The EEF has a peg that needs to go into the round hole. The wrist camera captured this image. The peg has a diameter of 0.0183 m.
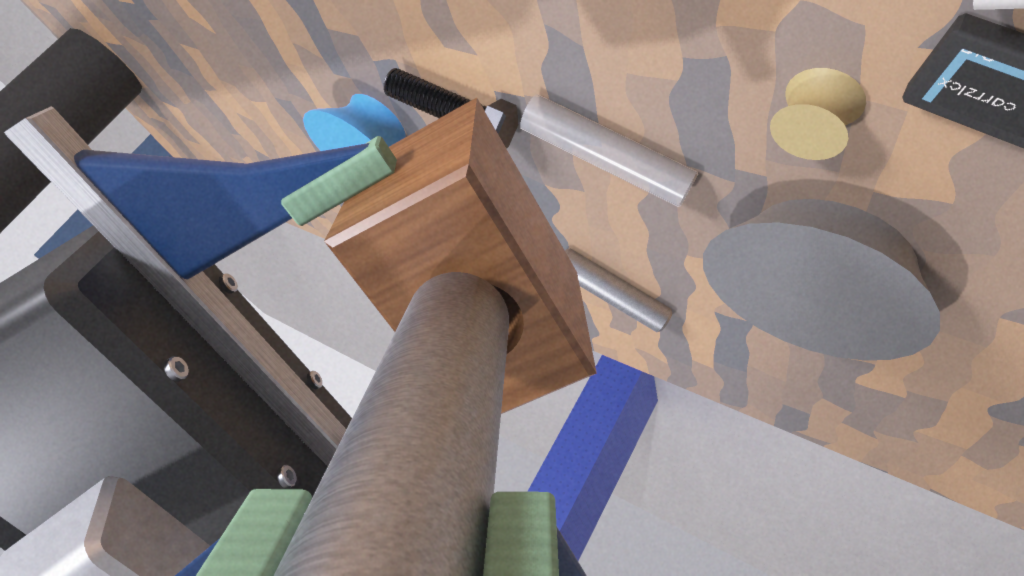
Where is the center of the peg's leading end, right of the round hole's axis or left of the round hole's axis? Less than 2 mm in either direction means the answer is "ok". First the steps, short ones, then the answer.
Leading end at (459, 316), round hole at (474, 324)
Gap along the axis ≈ 2.6 mm
Pushed straight in, it lands at (460, 308)
Its miss has a component of 15.3 px left
Scale that way ≈ 5.36 px/mm
Offset = 15.3 / 5.36 = 2.9 mm
Answer: Left
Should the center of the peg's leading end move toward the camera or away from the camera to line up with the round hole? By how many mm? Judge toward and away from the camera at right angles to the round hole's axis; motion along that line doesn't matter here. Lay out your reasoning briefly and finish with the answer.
Leading end at (459, 316), round hole at (474, 324)
Gap along the axis ≈ 2.6 mm
Pushed straight in, it lands at (460, 308)
Its miss has a component of 14.5 px toward the camera
Scale that way ≈ 4.46 px/mm
Offset = 14.5 / 4.46 = 3.3 mm
Answer: 3.3 mm away
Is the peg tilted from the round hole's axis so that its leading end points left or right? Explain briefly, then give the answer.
Leading end at (459, 316)
50 mm back along its center line: (412, 482)
If it were straight, that would be at (435, 549)
The difference has a component of 27.4 px left
At about 8.76 px/mm, that's 27.4 / 8.76 = 3.1 mm
Its back end leans asin(3.1 / 50) = 4° that way, so its leading end points right
Answer: Right
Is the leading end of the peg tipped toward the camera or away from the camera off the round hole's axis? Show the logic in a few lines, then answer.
Leading end at (459, 316)
50 mm back along its center line: (412, 482)
If it were straight, that would be at (435, 549)
The difference has a component of 58.1 px toward the camera
At about 5.93 px/mm, that's 58.1 / 5.93 = 9.8 mm
Its back end leans asin(9.8 / 50) = 11° that way, so its leading end points away from the camera
Answer: Away
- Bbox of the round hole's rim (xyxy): [424, 282, 523, 363]
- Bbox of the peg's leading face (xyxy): [420, 279, 498, 351]
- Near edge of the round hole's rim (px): (478, 282)
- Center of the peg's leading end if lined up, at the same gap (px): (473, 332)
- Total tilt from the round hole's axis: 12 deg
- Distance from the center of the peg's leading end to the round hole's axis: 4.3 mm
